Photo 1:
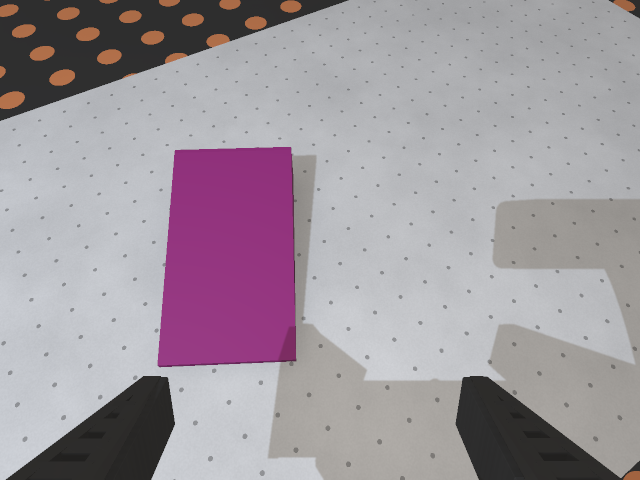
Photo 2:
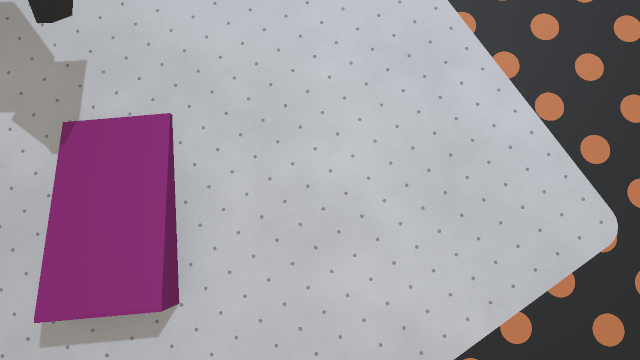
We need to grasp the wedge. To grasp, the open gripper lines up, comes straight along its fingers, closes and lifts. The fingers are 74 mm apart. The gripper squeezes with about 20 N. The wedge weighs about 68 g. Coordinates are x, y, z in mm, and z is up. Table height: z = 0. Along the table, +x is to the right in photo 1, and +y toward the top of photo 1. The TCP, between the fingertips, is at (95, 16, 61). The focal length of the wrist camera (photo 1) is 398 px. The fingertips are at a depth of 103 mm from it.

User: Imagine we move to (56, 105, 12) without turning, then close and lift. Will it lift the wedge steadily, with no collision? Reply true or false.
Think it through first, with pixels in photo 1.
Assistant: Open fingertips: (155, 215) and (311, 215)
Their height above the table: 12 mm
Way in: clear.
The fingers overlap it by 12 mm from their tips.
Width at the pads: 57 mm
Once gripped, the pads press on it head-on.
Weight: about 68 g
Center of mass: (234, 228)
The pads can hold that.
Answer: true
